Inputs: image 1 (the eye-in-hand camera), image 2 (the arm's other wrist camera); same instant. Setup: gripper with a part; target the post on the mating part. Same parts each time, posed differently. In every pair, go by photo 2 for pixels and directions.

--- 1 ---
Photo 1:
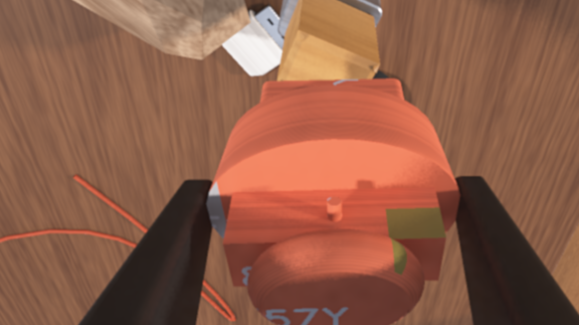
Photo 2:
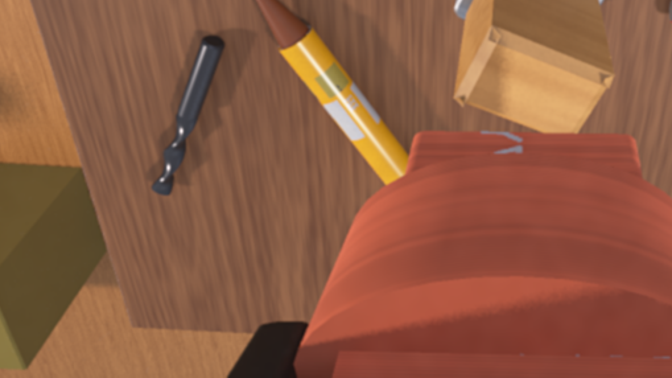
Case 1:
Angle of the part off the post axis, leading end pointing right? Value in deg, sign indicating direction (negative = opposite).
1

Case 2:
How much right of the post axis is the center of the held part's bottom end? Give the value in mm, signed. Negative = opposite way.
-1.8

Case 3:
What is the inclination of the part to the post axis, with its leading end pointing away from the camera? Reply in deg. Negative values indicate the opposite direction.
1

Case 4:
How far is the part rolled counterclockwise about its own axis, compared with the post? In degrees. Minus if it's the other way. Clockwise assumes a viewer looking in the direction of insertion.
25

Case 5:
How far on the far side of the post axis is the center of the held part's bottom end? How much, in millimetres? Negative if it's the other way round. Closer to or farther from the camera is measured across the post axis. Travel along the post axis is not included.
1.3
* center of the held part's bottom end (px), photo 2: x=524, y=196
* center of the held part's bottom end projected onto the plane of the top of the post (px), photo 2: x=523, y=98

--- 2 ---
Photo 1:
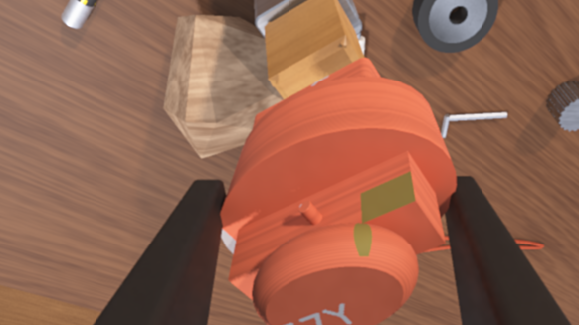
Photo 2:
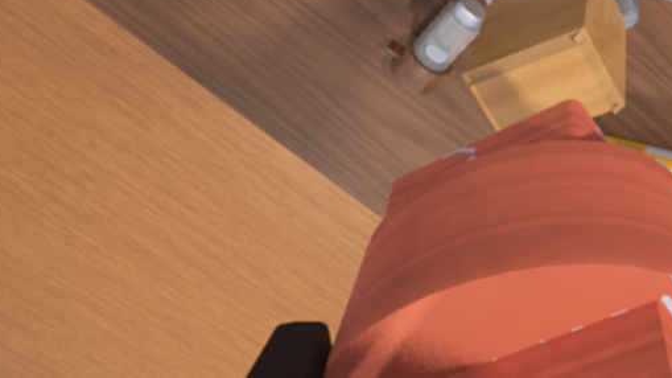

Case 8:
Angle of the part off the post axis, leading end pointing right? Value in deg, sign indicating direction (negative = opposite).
-8

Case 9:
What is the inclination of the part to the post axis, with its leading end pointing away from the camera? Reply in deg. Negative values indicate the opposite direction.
-1

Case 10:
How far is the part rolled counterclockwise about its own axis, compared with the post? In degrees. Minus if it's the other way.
3

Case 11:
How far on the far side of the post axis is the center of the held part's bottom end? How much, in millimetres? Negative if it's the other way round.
2.8
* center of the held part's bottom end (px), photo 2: x=521, y=195
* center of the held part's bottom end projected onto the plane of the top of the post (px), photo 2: x=539, y=108

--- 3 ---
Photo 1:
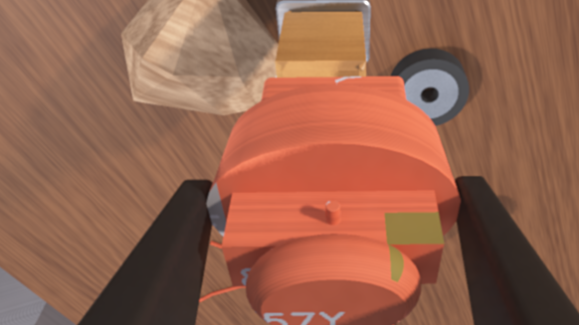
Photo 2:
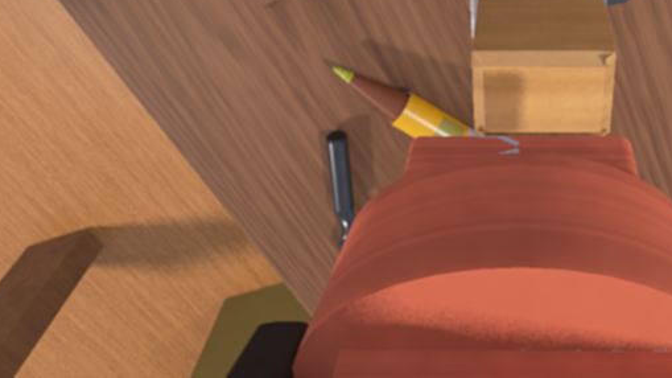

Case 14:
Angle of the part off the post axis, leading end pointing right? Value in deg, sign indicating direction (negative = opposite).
0

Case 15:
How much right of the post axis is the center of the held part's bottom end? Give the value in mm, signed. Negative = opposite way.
-4.0

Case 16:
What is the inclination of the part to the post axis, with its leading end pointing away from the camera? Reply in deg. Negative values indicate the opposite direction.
3

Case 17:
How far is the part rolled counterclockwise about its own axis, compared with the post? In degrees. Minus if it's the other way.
0

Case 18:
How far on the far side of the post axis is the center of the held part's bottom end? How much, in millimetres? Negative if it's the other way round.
4.5
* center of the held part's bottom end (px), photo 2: x=520, y=201
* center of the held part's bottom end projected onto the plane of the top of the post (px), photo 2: x=521, y=120

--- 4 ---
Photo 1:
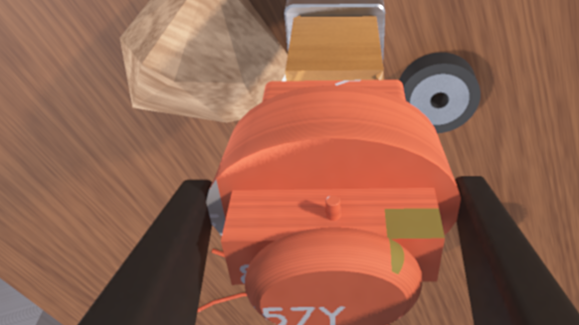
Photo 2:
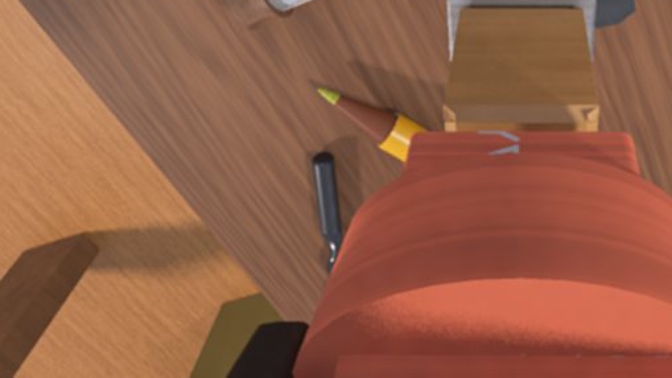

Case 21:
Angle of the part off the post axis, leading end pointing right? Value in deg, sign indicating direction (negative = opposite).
0

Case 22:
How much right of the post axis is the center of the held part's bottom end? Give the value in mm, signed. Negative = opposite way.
0.0

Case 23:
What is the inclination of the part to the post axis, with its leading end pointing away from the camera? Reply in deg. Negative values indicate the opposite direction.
0

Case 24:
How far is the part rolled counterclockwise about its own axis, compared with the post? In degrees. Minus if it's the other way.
0

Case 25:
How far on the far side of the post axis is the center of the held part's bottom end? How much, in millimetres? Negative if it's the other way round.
0.0
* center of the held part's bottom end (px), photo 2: x=521, y=195
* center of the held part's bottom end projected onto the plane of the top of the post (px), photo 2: x=521, y=156
